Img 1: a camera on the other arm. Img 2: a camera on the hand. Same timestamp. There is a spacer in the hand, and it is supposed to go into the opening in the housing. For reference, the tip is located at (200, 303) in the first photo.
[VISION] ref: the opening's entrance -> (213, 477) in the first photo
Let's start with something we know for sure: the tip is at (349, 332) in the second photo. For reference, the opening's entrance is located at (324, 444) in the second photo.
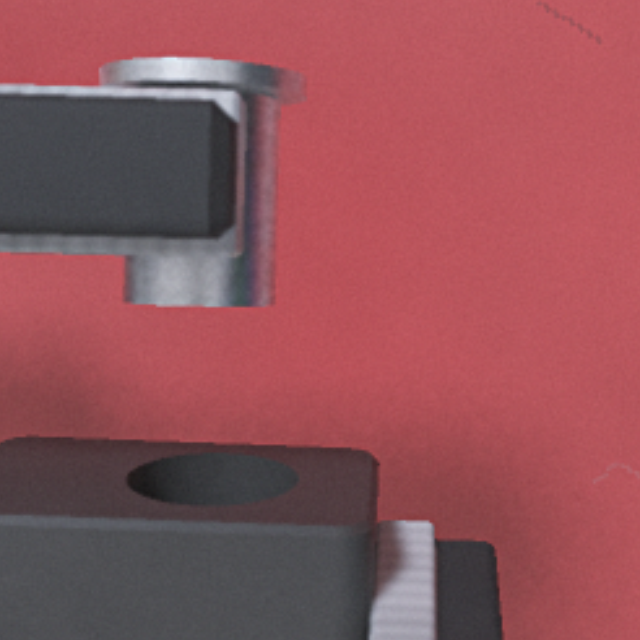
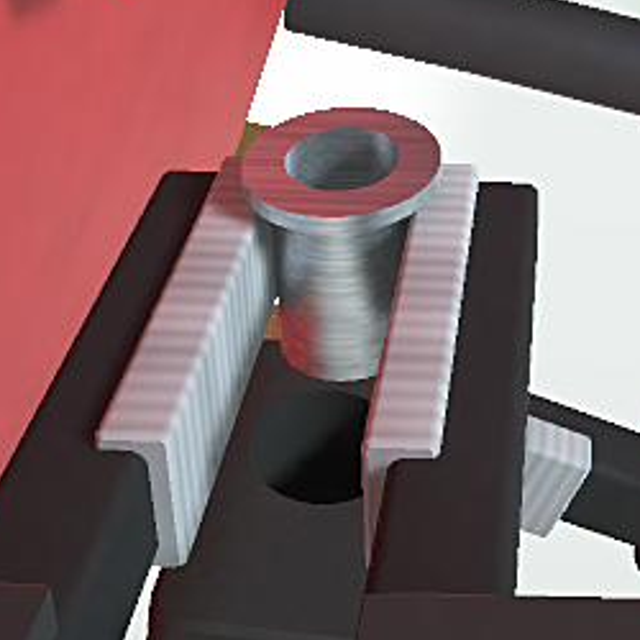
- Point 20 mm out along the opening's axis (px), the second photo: (345, 310)
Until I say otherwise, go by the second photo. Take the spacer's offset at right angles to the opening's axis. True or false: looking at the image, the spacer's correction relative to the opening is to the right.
False
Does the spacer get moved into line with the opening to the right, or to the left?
left
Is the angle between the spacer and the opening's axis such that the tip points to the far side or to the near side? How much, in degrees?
0.4° to the far side
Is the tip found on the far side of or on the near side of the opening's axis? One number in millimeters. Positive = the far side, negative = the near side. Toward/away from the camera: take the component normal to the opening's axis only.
-1.6
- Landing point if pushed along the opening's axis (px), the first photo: (196, 480)
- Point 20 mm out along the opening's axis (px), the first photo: (217, 287)
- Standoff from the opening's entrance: 18.4 mm
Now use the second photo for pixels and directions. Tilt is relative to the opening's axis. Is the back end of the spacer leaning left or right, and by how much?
Left, 8.6°
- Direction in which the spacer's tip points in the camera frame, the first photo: [-0.02, 1.00, 0.00]
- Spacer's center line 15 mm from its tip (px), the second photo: (345, 221)
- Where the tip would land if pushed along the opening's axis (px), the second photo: (330, 455)
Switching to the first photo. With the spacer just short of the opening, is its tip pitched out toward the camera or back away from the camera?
Out toward the camera
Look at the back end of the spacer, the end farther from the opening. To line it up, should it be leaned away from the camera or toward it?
Toward it
